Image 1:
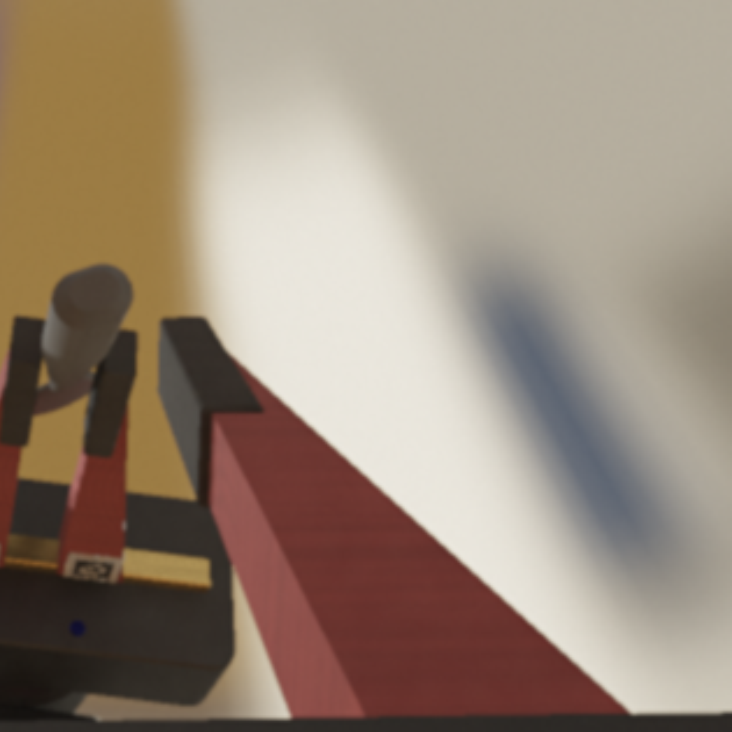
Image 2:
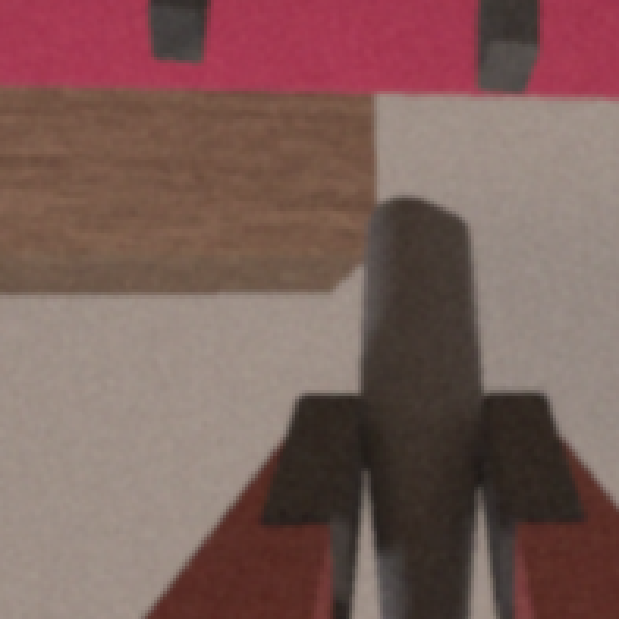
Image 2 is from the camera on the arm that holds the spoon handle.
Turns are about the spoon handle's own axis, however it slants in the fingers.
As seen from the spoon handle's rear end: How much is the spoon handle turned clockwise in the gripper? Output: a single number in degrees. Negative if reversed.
27
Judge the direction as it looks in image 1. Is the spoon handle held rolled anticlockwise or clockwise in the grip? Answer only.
anticlockwise
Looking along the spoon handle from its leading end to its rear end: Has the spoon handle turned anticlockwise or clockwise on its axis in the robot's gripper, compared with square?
anticlockwise
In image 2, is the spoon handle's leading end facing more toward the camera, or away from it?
away
